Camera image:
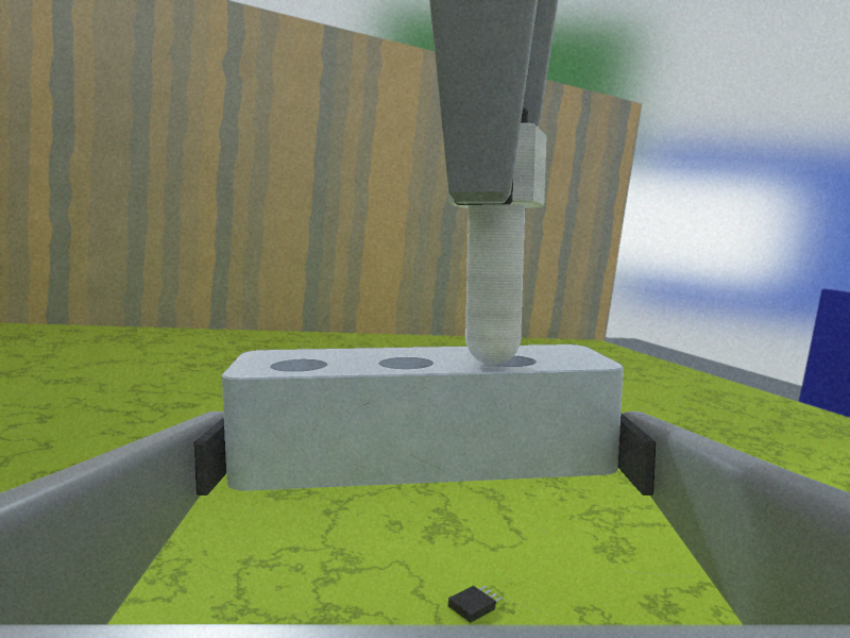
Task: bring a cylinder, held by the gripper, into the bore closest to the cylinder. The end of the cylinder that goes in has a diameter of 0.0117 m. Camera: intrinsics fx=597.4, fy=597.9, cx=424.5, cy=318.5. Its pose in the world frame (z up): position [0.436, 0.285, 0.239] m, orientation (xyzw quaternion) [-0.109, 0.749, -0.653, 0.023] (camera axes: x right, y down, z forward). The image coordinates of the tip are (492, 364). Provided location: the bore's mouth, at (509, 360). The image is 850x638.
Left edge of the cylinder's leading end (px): (486, 364)
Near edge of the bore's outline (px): (509, 366)
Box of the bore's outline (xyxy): [481, 355, 536, 366]
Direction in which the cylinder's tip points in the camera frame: [-0.02, 1.00, 0.10]

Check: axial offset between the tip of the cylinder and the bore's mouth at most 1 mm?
Yes
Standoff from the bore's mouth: 0.0 cm
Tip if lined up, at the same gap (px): (509, 360)
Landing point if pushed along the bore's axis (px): (492, 365)

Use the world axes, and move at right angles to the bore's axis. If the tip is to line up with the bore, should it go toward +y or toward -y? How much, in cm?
0.5 cm -y

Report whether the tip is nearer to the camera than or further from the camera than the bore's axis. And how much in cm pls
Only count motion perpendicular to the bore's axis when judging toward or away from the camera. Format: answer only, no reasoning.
0.5 cm nearer

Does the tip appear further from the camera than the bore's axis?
No

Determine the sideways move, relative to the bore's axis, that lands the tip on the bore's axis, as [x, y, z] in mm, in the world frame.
[-3.2, -5.0, 0.4]

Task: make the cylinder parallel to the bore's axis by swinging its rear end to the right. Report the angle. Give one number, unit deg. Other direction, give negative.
0

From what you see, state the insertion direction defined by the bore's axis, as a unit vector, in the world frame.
[-0.10, -0.02, -0.99]

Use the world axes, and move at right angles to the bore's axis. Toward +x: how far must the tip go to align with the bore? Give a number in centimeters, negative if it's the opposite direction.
-0.3

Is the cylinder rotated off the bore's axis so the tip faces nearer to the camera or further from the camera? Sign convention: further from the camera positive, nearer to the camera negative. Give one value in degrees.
-3

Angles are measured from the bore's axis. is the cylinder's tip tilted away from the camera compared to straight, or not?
no
